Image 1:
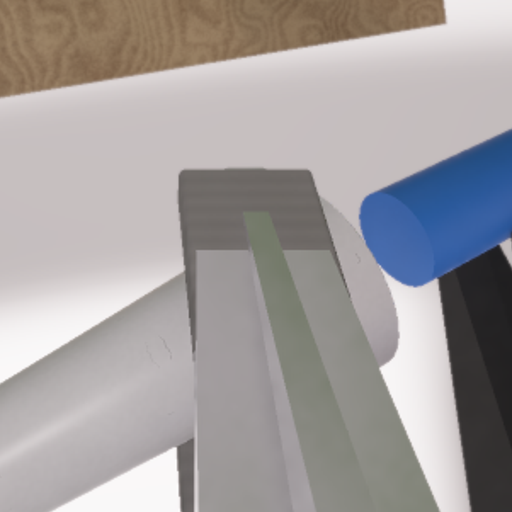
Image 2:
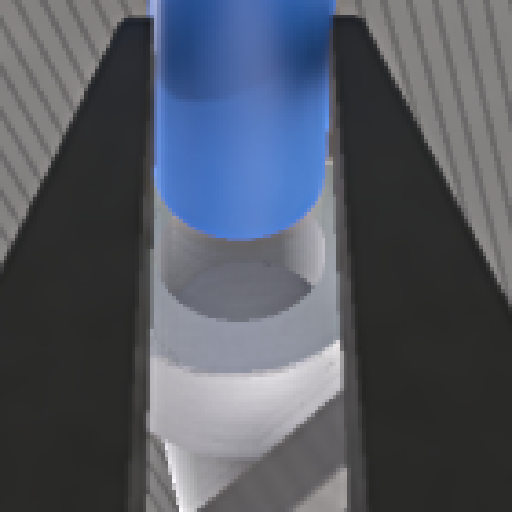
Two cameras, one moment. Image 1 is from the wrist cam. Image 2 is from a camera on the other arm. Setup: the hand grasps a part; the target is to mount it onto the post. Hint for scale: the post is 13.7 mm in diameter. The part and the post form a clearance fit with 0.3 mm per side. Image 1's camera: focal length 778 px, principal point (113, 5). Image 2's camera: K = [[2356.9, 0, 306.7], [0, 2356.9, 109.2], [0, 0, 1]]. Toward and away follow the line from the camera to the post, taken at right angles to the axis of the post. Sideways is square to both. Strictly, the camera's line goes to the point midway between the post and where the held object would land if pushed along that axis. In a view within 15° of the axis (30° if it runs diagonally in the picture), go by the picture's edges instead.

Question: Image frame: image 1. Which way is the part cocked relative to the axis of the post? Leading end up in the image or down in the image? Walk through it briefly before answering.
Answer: Leading end at (330, 272)
30 mm back along its center line: (137, 381)
If it were straight, that would be at (138, 369)
The difference has a component of 11.1 px down in the image
At about 9.1 px/mm, that's 11.1 / 9.1 = 1.2 mm
Its back end leans asin(1.2 / 30) = 2° that way, so its leading end points up in the image
Final answer: Up

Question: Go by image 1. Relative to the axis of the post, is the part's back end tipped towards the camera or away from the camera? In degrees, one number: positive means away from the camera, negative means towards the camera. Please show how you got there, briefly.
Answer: Leading end at (330, 272)
30 mm back along its center line: (137, 381)
If it were straight, that would be at (138, 369)
The difference has a component of 5.9 px away from the camera
At about 2.43 px/mm, that's 5.9 / 2.43 = 2.4 mm
Its back end leans asin(2.4 / 30) = 5° that way, so its leading end points towards the camera
Final answer: 5
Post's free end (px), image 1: (394, 239)
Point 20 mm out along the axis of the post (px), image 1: (282, 295)
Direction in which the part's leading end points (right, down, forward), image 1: [0.88, -0.32, 0.36]
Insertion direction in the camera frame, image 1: [0.88, -0.24, 0.41]
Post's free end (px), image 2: (239, 168)
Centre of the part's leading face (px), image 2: (241, 252)
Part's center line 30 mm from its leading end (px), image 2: (255, 451)
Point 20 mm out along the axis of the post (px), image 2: (238, 304)
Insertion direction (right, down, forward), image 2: [0.03, -0.61, -0.79]
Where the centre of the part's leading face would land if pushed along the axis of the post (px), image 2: (242, 170)
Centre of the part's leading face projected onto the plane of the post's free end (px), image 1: (394, 240)

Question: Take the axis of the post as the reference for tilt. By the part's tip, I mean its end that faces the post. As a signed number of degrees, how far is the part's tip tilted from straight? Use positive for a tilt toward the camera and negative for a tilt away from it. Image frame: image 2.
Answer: -4°
